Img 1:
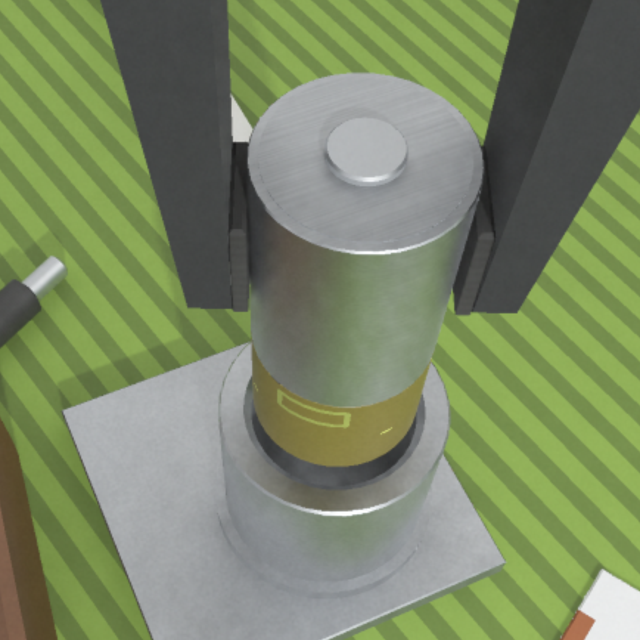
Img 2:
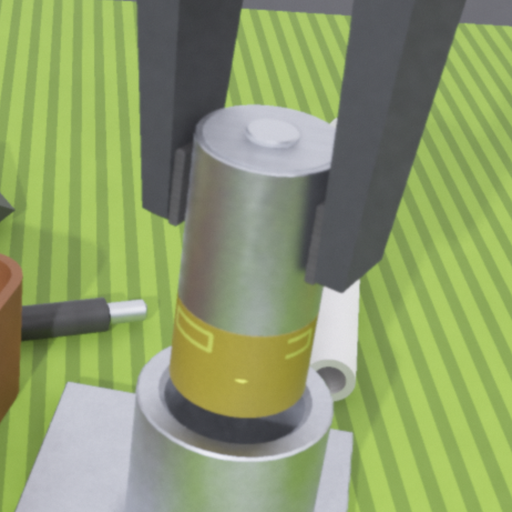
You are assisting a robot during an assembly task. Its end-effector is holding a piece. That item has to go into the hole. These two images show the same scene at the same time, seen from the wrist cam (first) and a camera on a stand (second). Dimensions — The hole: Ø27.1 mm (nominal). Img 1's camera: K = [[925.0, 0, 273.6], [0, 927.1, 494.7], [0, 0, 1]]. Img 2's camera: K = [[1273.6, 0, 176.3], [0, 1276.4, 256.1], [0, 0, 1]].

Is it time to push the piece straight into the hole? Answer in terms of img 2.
Yes. It's lined up and straight, so slide it straight in.
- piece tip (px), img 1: (335, 393)
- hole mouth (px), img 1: (334, 407)
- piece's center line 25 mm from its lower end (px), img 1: (347, 296)
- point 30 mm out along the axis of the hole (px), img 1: (349, 293)
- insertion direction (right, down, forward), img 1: [-0.01, 0.42, 0.91]
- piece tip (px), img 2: (237, 375)
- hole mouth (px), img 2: (235, 393)
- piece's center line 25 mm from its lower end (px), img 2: (253, 263)
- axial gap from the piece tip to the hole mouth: 4.2 mm
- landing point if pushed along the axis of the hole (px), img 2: (234, 393)
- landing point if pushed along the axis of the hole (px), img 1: (333, 407)

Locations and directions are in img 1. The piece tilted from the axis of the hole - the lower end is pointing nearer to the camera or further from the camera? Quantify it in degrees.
0.0°
